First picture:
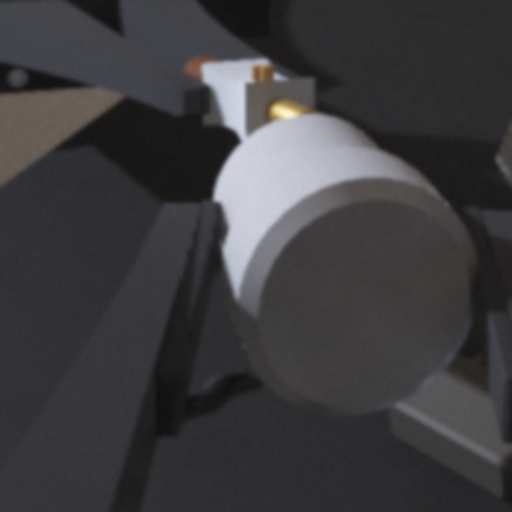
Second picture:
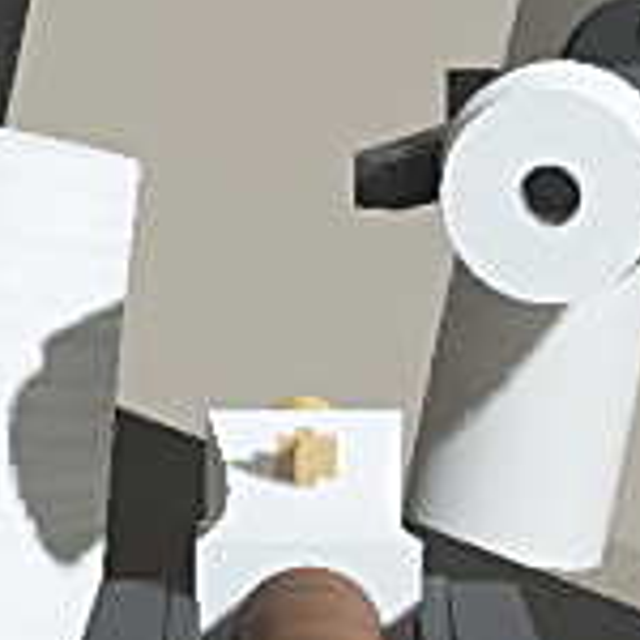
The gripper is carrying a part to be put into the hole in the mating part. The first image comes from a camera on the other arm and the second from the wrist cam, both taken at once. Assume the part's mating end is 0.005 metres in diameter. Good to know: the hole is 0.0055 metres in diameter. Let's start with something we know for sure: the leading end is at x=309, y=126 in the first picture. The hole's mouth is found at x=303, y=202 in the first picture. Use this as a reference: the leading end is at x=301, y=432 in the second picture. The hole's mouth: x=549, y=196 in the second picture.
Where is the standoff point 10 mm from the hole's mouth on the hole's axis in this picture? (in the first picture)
x=283, y=168

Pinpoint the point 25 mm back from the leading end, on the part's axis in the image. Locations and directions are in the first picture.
x=252, y=100

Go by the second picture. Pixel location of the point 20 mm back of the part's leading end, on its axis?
x=305, y=542

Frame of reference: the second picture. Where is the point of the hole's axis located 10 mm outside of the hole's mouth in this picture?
x=544, y=207

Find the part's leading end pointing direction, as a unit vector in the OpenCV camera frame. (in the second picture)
[-0.01, -0.15, 0.99]

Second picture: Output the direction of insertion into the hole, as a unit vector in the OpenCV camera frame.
[0.14, -0.03, 0.99]

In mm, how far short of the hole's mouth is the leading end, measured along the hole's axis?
55.5 mm

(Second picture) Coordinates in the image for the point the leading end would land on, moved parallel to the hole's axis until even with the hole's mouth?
x=389, y=313

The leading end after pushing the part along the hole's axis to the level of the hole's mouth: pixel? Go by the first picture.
x=426, y=289

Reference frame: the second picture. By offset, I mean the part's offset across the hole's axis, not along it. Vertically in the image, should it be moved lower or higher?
Higher

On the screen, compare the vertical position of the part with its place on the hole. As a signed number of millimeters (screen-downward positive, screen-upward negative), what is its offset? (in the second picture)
+10.4 mm

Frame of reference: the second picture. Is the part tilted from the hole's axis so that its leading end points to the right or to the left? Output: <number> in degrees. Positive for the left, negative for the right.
8

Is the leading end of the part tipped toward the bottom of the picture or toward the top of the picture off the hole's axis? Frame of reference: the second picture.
up

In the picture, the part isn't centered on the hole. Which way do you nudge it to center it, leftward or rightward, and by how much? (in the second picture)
Rightward, 13.8 mm

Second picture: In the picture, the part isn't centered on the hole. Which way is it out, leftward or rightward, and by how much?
Leftward, 13.8 mm

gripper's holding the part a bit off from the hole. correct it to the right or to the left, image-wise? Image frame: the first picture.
to the left
